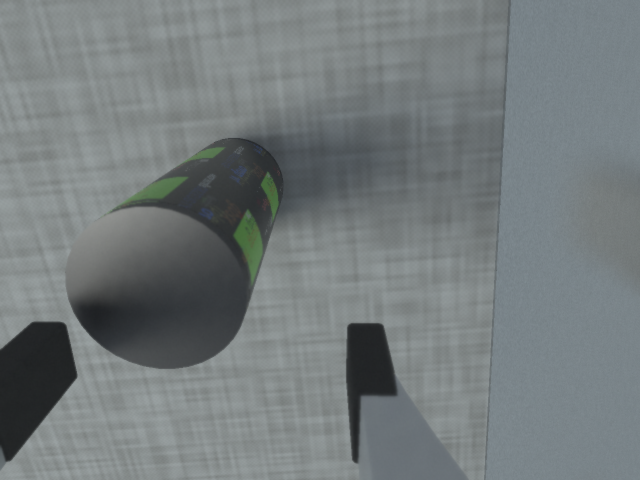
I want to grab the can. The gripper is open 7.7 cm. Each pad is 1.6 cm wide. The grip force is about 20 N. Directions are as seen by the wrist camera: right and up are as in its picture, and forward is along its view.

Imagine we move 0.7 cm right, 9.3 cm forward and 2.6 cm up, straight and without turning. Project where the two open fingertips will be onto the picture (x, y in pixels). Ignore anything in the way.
[190, 250] and [349, 251]

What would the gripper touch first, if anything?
The can
